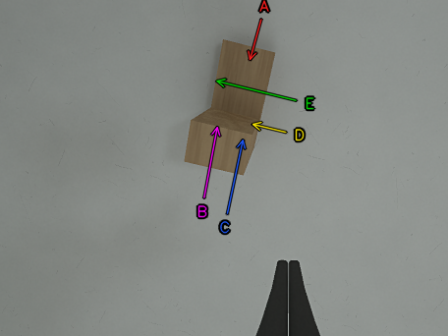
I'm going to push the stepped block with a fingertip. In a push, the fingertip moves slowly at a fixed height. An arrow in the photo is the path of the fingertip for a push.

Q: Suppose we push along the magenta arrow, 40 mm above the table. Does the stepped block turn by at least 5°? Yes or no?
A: Yes
